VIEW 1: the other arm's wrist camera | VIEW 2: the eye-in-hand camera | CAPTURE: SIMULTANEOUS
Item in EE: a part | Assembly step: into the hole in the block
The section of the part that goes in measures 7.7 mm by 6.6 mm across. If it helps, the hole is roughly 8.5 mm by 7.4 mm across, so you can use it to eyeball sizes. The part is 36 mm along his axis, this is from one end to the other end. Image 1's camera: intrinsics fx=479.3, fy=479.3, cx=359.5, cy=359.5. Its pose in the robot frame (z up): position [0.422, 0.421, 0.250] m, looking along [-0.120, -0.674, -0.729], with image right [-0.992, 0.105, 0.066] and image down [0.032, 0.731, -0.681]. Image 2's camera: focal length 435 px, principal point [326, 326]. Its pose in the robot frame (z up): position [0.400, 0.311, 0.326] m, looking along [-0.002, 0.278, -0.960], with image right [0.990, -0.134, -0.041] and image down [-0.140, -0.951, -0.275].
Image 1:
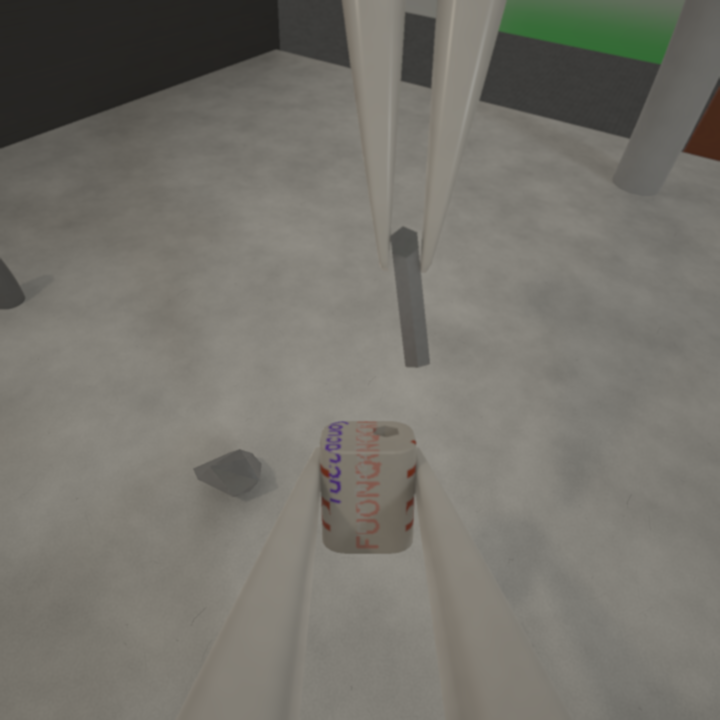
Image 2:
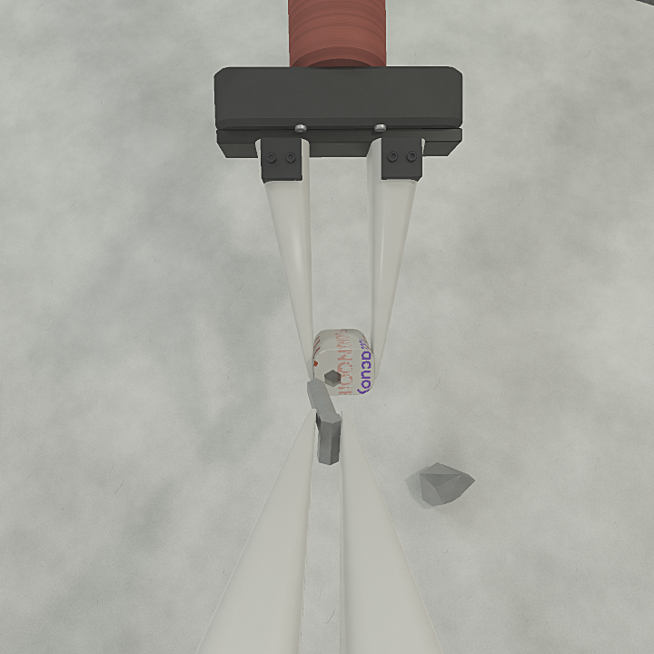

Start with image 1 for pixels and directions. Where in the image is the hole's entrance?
[385, 431]

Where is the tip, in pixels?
[417, 364]

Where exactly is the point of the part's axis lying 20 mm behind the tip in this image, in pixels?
[409, 290]

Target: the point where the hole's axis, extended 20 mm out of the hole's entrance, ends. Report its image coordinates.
[386, 365]

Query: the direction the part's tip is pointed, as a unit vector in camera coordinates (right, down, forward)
[0.13, 0.96, 0.24]

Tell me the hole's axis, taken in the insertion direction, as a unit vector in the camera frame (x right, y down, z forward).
[0.00, 0.97, 0.26]

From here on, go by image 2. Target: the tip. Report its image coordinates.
[315, 386]

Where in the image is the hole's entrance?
[332, 378]

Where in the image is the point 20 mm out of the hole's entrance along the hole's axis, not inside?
[335, 397]

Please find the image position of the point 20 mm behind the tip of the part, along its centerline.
[323, 410]

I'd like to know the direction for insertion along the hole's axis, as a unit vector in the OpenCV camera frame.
[-0.04, -0.27, 0.96]

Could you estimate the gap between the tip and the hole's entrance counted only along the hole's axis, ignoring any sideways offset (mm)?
22.0

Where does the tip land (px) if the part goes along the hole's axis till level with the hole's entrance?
[314, 366]

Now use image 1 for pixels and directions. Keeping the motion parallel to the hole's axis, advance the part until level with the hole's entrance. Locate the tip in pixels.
[415, 440]

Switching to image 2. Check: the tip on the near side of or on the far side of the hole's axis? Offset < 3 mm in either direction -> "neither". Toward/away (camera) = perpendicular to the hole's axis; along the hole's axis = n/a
Near side

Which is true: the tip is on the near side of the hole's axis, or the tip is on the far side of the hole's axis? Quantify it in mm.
6.6 mm to the near side

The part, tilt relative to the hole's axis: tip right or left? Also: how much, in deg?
7° left

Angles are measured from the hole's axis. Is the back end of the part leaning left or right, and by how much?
Right, 7°

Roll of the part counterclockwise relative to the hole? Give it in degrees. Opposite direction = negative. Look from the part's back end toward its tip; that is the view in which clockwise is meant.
-4

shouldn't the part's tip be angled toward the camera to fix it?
no

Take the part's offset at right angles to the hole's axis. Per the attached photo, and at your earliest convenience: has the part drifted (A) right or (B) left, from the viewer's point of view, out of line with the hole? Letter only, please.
B
